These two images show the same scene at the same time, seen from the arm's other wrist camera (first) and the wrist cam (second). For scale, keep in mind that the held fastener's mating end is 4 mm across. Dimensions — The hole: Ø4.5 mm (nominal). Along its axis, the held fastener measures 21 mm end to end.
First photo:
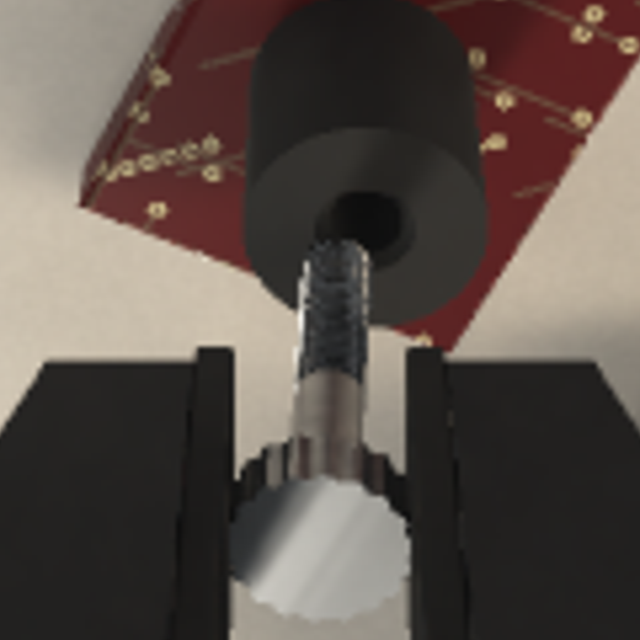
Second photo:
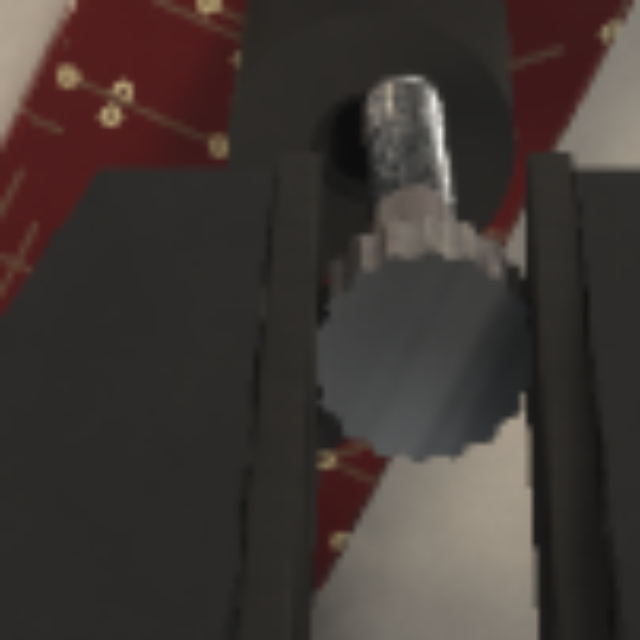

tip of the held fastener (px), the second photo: [403, 109]
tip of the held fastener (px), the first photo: [337, 263]
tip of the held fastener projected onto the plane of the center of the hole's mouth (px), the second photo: [403, 107]
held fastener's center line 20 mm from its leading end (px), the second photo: [423, 339]
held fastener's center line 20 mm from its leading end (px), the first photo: [320, 529]
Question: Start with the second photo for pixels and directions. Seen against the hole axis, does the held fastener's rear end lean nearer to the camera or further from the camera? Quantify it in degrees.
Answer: 0°
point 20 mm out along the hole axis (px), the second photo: [361, 385]
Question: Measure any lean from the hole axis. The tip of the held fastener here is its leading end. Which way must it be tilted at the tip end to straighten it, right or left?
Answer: right
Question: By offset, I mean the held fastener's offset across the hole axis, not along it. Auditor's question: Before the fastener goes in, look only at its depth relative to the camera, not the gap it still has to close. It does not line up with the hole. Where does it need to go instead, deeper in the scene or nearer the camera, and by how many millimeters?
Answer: Deeper in the scene, 2.2 mm
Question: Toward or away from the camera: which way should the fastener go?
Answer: Away from the camera
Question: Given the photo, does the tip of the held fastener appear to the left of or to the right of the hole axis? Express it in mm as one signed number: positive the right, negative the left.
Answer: 1.6
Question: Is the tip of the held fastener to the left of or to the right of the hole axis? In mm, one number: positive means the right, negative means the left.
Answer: 1.6
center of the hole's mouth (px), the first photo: [365, 230]
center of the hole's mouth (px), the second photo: [371, 148]
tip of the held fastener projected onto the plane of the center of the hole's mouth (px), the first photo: [337, 260]
